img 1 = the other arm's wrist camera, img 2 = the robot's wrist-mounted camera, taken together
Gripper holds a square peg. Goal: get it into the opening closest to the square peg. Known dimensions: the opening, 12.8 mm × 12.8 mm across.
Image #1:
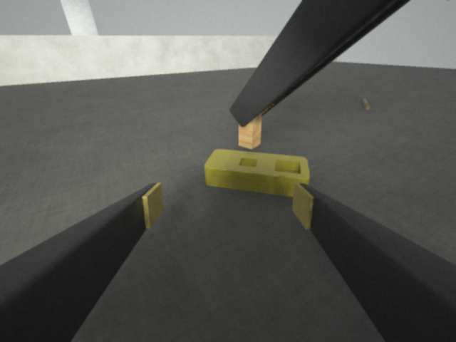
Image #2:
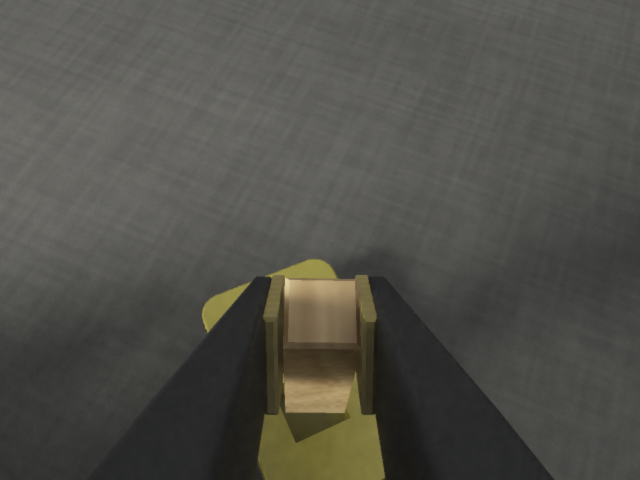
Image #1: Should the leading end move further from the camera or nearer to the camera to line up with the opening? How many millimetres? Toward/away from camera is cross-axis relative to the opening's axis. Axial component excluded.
0.2 mm nearer
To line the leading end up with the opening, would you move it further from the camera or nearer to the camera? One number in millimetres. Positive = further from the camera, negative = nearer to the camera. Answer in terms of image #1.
-0.2
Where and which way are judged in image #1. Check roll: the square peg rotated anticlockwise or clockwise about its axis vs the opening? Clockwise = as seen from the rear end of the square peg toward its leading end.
Clockwise
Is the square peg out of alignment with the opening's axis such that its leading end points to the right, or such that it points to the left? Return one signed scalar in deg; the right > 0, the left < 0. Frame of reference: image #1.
+1
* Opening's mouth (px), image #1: [248, 162]
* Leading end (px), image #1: [249, 145]
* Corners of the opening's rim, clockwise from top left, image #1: [241, 157], [257, 159], [255, 167], [238, 165]
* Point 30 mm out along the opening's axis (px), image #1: [250, 124]
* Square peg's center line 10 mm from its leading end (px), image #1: [249, 132]
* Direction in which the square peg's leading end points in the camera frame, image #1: [0.03, 0.85, 0.52]
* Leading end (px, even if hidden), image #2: [315, 384]
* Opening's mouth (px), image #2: [311, 402]
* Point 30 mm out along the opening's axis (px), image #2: [316, 356]
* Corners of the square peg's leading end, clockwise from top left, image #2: [290, 360], [339, 360], [340, 410], [289, 409]
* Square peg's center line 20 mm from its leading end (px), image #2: [318, 348]
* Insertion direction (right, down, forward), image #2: [-0.04, 0.49, 0.87]
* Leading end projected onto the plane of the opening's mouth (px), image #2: [312, 403]
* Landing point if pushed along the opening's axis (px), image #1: [248, 162]
